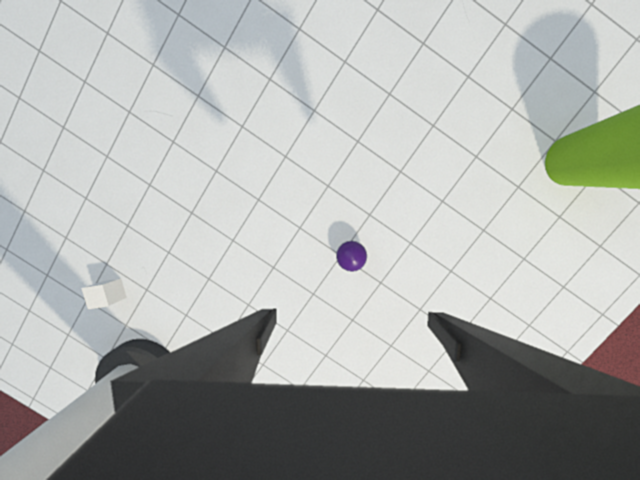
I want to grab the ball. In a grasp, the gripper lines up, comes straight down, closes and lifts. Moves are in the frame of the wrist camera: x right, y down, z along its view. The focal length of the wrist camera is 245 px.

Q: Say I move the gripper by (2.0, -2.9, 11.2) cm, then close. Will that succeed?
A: No.
